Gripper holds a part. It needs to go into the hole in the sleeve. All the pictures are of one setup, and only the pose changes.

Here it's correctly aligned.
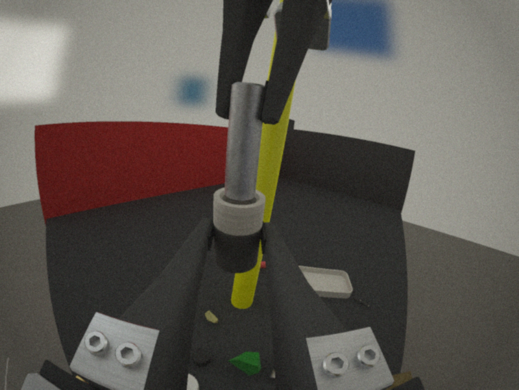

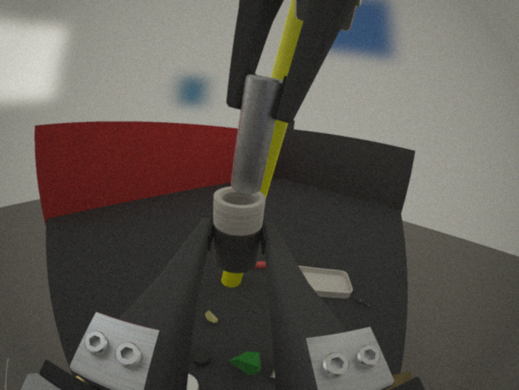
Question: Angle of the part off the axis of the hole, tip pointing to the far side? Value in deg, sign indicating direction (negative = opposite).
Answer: 12
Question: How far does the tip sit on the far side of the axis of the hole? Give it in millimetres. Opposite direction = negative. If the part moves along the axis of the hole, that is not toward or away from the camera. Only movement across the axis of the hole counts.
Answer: 3
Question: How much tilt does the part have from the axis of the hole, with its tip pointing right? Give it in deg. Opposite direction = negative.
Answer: -4
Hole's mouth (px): (239, 195)
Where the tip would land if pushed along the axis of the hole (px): (245, 194)

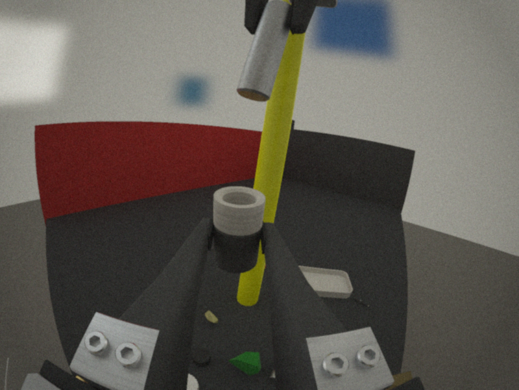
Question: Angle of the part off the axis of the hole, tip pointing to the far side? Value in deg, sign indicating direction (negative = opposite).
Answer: -12
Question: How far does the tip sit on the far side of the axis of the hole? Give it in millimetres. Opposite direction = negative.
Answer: -1
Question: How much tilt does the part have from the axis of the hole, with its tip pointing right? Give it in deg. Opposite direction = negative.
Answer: -10
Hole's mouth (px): (239, 195)
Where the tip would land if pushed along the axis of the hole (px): (243, 196)

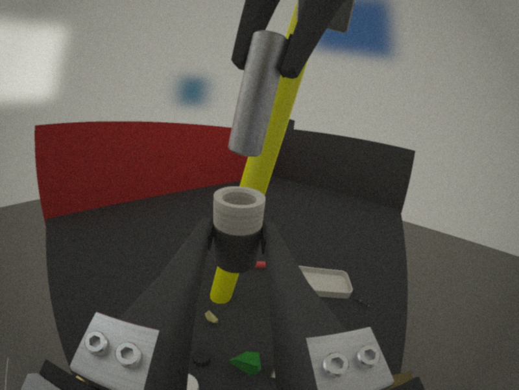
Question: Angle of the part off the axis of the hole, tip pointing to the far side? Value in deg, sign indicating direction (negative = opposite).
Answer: 4
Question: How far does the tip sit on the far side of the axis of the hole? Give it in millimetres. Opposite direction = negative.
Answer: -3
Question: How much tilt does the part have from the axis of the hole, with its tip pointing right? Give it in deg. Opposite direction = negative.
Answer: -7
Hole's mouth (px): (239, 195)
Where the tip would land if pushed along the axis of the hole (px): (240, 198)

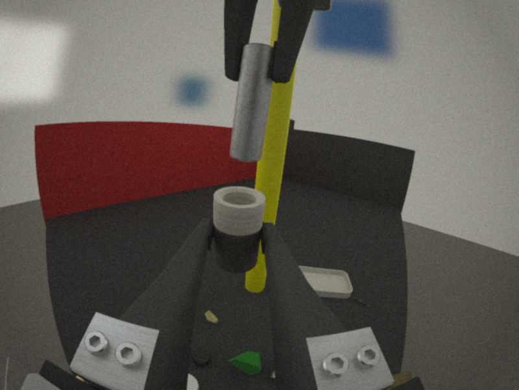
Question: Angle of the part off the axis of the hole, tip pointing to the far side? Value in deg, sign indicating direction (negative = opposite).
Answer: 1
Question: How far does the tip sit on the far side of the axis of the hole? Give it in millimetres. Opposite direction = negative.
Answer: 2
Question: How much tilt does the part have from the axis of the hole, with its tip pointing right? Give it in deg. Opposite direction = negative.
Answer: -2
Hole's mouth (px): (239, 195)
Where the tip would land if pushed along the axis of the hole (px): (242, 194)

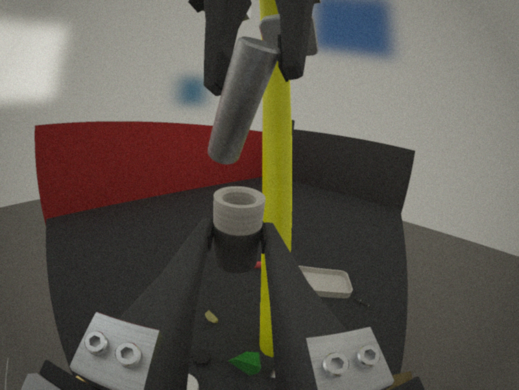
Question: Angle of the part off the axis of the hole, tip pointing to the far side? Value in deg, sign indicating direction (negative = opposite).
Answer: 29
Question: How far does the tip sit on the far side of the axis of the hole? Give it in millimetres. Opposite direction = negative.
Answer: 2
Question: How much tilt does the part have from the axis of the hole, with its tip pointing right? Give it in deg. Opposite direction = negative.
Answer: -11
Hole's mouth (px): (239, 195)
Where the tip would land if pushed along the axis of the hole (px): (221, 193)

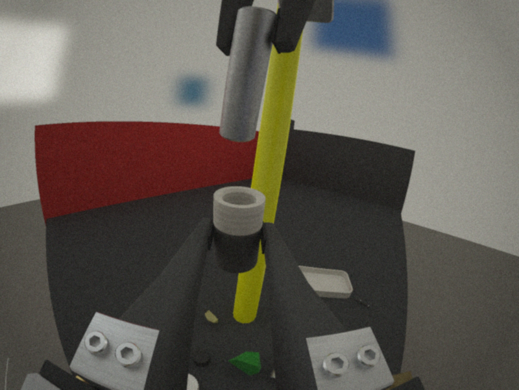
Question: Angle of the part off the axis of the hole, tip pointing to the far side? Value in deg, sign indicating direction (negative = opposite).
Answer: 12
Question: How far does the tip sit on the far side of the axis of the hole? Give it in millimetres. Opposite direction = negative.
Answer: -5
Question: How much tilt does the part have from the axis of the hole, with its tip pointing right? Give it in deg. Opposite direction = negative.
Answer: -4
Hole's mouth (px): (239, 195)
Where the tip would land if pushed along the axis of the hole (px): (232, 200)

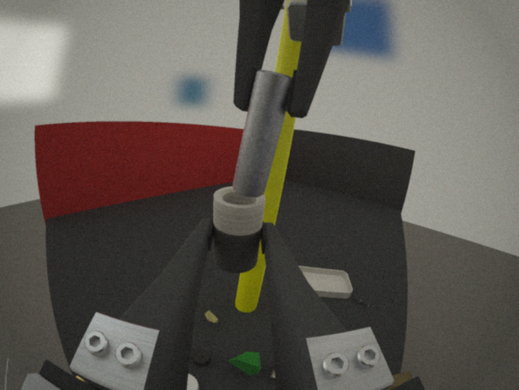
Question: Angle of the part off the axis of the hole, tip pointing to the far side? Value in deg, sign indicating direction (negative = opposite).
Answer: 5
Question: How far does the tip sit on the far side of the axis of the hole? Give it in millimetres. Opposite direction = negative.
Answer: -4
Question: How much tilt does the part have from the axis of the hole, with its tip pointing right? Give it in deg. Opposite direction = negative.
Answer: -7
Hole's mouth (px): (239, 195)
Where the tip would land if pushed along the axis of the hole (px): (247, 200)
